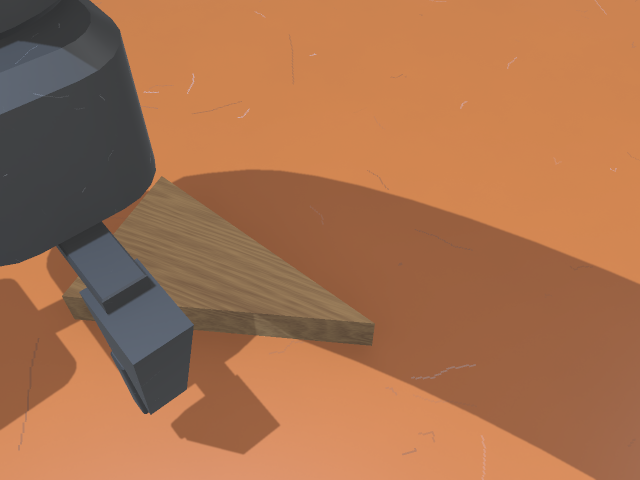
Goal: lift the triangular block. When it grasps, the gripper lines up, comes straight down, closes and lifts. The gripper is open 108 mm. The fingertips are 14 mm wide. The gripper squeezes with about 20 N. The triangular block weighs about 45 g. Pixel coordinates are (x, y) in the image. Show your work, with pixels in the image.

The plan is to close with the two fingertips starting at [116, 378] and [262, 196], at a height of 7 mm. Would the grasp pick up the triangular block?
Way in: clear.
The fingers overlap it by 10 mm from their tips.
Width at the pads: 53 mm
Once gripped, the pads press on it about 15° from head-on.
Weight: about 45 g
Center of mass: [198, 271], 1 mm horizontally from the middle of where it's gripped
The pads can hold that.
Answer: Yes.
